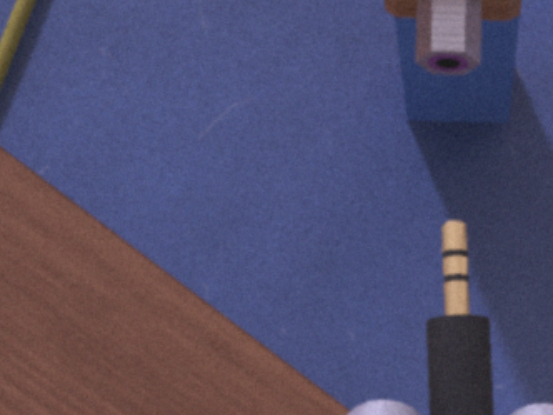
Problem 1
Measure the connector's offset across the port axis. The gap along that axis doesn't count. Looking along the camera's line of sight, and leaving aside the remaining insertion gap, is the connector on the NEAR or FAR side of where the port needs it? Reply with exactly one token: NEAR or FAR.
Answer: NEAR
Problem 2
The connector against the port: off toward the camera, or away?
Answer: toward the camera
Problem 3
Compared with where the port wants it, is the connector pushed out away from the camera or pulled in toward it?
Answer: Pulled in
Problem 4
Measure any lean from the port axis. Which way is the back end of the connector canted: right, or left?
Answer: It's canted right.
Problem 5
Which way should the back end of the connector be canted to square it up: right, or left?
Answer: It should be canted left.
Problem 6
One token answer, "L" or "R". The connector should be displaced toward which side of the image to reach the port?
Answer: L
